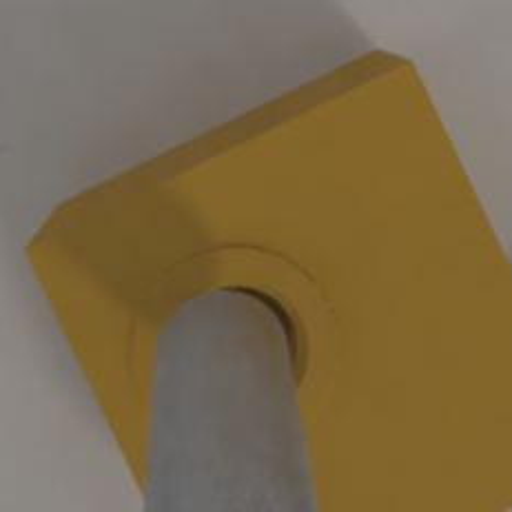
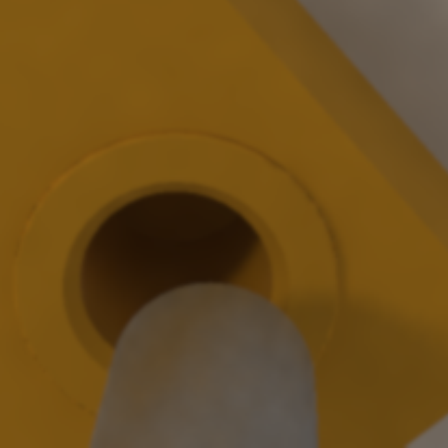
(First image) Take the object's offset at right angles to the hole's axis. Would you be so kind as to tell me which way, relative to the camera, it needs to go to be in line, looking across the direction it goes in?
Away from the camera
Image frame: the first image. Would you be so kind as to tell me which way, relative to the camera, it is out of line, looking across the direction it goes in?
Toward the camera
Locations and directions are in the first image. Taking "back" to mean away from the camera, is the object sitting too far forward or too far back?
too far forward
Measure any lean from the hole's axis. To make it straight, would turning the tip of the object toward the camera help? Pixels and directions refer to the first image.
No
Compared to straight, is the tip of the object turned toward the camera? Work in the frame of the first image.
Yes
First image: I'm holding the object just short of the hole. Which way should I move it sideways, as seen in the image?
Right.
